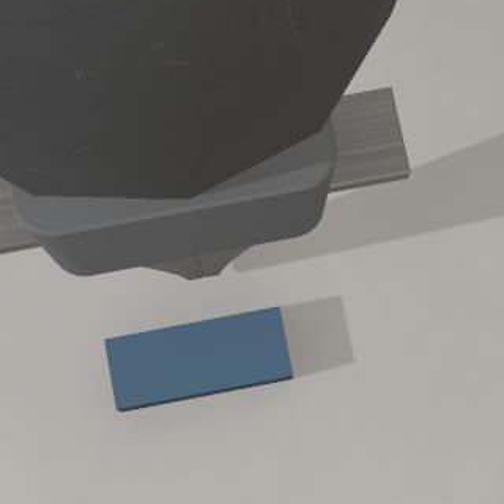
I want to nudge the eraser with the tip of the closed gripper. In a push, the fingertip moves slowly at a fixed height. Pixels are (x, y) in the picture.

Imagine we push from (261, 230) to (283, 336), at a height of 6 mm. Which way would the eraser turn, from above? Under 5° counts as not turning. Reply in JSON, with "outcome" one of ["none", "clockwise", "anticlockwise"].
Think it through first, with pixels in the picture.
In the picture, it goes mostly down.
The center of mass is at (199, 359).
The push's line passes right of the center of mass.
Pushing down, right of the center of mass, turns it clockwise.
Answer: {"outcome": "clockwise"}
